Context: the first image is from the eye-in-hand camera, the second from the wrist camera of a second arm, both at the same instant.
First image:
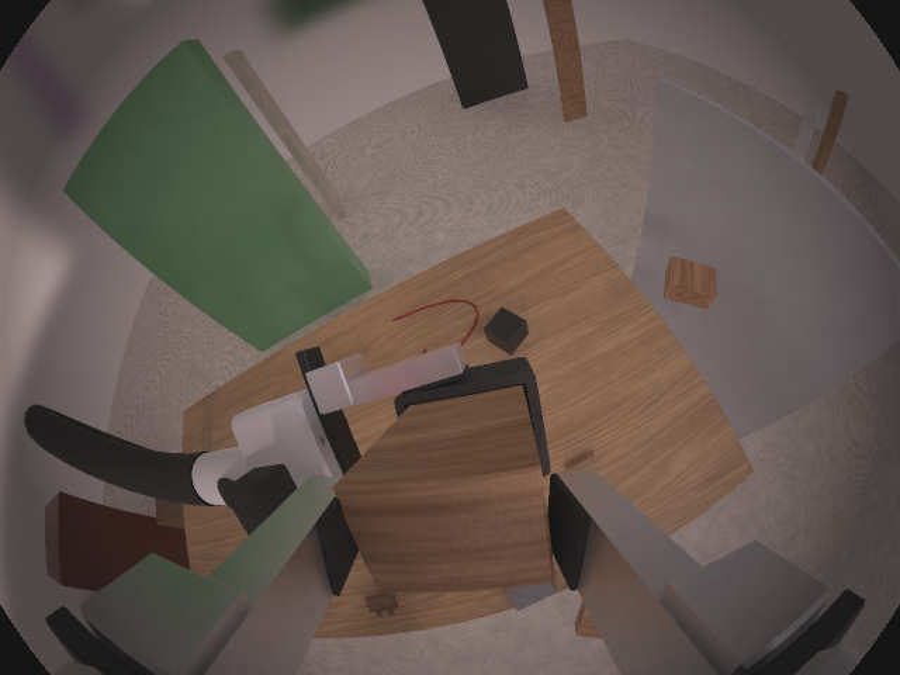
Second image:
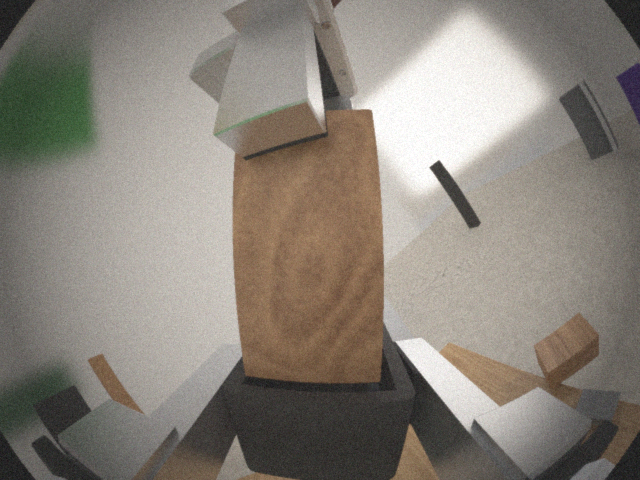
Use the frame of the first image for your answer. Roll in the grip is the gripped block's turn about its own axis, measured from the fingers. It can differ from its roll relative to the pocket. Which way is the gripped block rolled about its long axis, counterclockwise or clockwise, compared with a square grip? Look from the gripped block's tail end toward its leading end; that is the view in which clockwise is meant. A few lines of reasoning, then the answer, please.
Across its leading end, its midline runs from [422, 442] to [528, 425]
Square in the fingers, that would run from [420, 433] to [528, 435]
So it's rolled about 12° counterclockwise
Answer: Counterclockwise

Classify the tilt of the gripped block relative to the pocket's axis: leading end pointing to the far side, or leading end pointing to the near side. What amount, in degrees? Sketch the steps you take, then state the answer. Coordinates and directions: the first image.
Leading end at [473, 435]
50 mm back along its center line: [459, 495]
If it were straight, that would be at [459, 495]
The difference has a component of 0.2 px to the near side
At about 2.58 px/mm, that's 0.2 / 2.58 = 0.1 mm
Its tail end leans asin(0.1 / 50) = 0° that way
Answer: 0°

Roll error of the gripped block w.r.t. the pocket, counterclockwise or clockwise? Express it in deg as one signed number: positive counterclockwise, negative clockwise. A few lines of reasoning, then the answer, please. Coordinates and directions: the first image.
Across its leading end, its midline runs from [422, 442] to [528, 425]
Matched to the pocket, that would run from [422, 442] to [528, 425]
So it's rolled about 0°
Answer: 0

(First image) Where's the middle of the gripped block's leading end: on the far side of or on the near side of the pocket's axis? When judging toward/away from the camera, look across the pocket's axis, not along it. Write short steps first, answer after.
The first image: leading end at [473, 435], pocket at [473, 439]
The second image: leading end at [320, 346], pocket at [325, 348]
Let g be the gap along the axis, d the offset away from the first image's camera, and s the offset to the right in the first image
s ≈ -0.1 mm
In the first image it looks -1.7 mm out along the axis: 0.41 g + 0.91 d = -1.7
In the second image it looks 0.8 mm out along the axis: 0.9 g - 0.22 d + 0.38 s = 0.8
Solving: g = 0.4 mm, d = -2.1 mm
Answer: Near side
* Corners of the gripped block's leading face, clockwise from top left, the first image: [412, 406], [520, 386], [534, 461], [431, 476]
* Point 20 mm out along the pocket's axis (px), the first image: [468, 458]
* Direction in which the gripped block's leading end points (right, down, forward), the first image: [0.16, -0.10, 0.98]
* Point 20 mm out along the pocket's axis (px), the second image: [323, 298]
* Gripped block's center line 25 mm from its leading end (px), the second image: [317, 282]
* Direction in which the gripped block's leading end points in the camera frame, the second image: [0.03, 1.00, -0.02]
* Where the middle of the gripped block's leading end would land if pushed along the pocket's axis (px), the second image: [320, 347]
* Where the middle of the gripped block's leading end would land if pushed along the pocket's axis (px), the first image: [473, 434]

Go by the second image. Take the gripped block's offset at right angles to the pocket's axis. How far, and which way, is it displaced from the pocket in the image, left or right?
1.9 mm left

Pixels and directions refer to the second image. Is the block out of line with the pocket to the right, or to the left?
left
